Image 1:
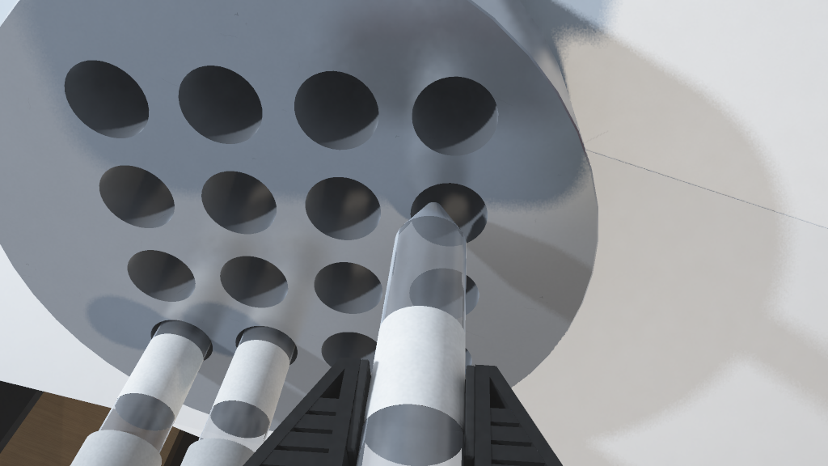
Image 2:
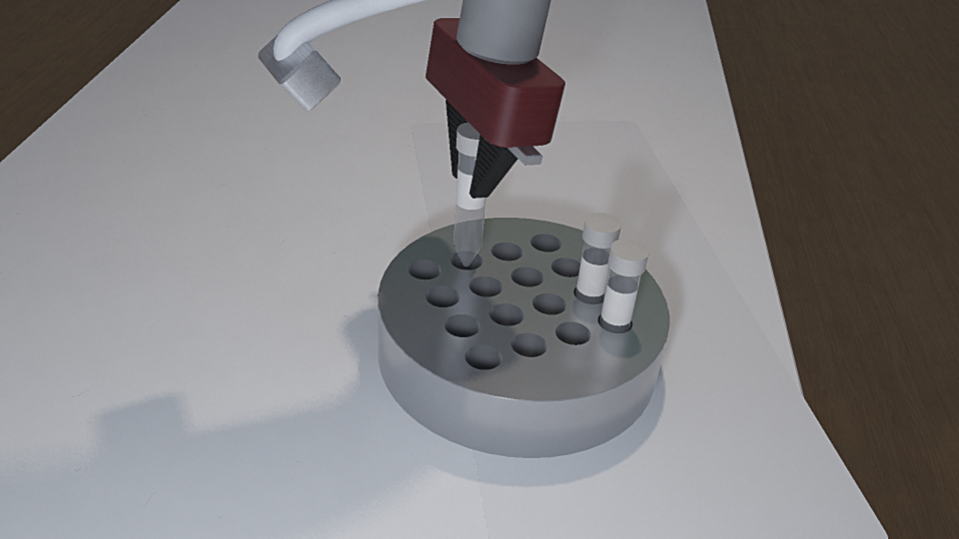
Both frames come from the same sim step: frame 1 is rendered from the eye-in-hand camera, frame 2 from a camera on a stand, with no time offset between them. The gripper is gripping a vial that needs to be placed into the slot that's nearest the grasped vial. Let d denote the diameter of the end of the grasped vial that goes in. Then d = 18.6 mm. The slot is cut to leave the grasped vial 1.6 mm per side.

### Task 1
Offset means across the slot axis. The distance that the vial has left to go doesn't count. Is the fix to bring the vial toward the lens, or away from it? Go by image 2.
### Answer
Away from the lens, 4.8 mm.

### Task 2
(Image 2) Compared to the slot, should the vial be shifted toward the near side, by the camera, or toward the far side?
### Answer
Toward the far side, 4.8 mm.

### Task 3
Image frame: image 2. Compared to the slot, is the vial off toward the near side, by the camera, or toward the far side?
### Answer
Toward the near side, 4.8 mm.
